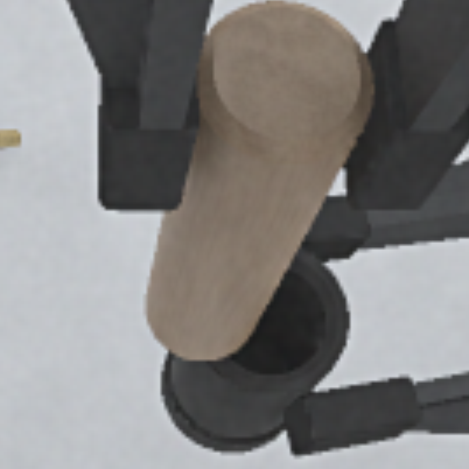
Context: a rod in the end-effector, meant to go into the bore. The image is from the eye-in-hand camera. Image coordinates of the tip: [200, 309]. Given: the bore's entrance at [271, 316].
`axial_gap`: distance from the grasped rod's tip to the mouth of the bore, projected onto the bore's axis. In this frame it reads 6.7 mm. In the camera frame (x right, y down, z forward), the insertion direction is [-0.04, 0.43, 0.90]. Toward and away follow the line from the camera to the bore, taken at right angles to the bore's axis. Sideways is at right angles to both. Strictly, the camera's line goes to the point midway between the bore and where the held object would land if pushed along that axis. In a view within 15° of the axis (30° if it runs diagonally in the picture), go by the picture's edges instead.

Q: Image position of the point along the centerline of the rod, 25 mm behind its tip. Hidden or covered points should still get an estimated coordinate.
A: [215, 268]

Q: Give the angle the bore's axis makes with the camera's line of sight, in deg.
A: 18

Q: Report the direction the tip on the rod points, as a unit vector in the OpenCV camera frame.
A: [-0.04, 0.43, 0.90]

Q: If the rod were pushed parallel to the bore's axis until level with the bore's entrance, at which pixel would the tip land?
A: [196, 319]

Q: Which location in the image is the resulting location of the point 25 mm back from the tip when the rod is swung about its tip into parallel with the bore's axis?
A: [215, 268]

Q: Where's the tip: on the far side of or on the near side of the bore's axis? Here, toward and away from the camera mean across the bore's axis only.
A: near side

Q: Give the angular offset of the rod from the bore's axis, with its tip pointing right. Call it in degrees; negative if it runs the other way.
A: 0

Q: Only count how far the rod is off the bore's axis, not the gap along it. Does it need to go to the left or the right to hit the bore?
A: right
